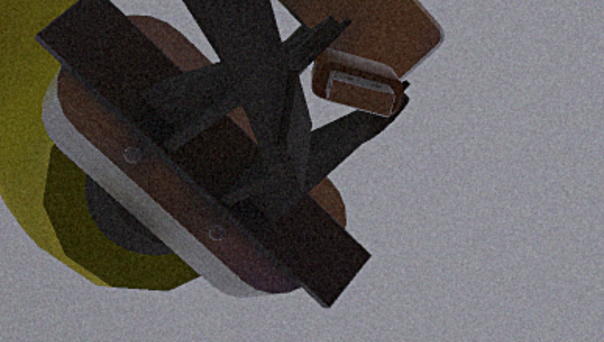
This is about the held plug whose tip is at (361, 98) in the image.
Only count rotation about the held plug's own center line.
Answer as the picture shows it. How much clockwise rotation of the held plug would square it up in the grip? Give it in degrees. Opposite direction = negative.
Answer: 31
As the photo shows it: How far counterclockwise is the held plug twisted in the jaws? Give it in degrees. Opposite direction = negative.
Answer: 31
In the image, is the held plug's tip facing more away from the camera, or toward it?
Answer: Toward
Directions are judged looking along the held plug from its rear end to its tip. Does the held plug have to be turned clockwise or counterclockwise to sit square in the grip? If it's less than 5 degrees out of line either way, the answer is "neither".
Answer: Counterclockwise
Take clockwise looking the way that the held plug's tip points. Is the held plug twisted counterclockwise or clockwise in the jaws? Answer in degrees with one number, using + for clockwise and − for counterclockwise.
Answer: 31
